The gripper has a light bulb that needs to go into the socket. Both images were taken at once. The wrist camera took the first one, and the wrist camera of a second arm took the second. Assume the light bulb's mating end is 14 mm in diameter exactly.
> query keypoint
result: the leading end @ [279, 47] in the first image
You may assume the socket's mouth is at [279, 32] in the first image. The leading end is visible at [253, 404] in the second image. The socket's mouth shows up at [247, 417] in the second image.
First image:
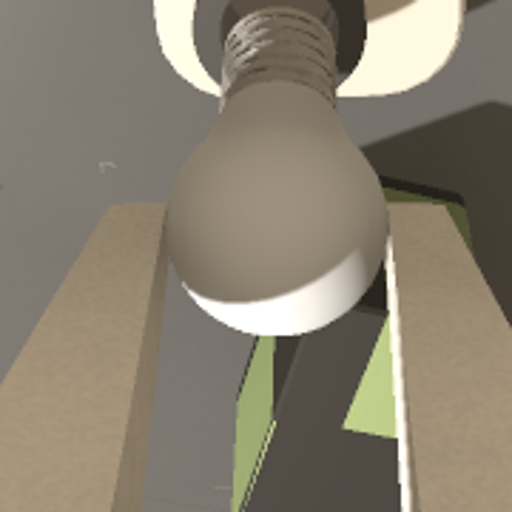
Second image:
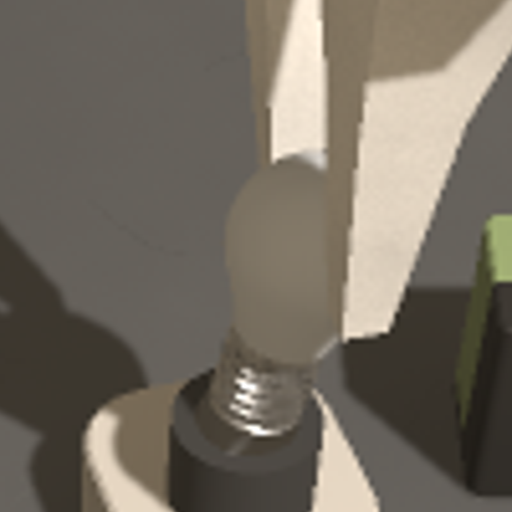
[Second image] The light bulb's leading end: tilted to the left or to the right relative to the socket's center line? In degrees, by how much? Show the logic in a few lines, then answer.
Leading end at [253, 404]
30 mm back along its center line: [316, 238]
If it were straight, that would be at [270, 241]
The difference has a component of 45.3 px to the right
At about 7.59 px/mm, that's 45.3 / 7.59 = 6.0 mm
Its rear end leans asin(6.0 / 30) = 12° that way, so its leading end points to the left
Final answer: 12 degrees left

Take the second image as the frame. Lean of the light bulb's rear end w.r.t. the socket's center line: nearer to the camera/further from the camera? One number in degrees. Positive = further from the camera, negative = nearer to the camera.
5

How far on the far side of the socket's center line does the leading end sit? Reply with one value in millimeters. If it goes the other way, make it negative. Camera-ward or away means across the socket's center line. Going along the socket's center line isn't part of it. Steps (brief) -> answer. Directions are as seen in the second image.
The second image: leading end at [253, 404], socket at [247, 417]
The first image: leading end at [279, 47], socket at [279, 32]
Let g be the gap along the axis, d the offset away from the second image's camera, and s the offset to the right in the second image
s ≈ 0.7 mm
In the second image it looks 2.0 mm out along the axis: 0.71 g + 0.7 d = 2.0
In the first image it looks 0.1 mm across the axis (right is positive): 0.95 d - 0.32 s = 0.1
Solving: g = 2.5 mm, d = 0.3 mm
Final answer: 0.3
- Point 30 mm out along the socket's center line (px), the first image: [274, 165]
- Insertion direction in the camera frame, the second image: [-0.02, 0.65, 0.76]
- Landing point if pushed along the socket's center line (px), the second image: [252, 416]
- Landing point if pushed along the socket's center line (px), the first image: [280, 37]

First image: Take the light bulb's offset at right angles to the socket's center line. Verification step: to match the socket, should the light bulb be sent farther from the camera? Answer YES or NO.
NO

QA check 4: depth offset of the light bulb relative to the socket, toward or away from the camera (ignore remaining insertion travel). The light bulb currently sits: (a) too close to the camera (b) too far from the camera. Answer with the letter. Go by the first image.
b
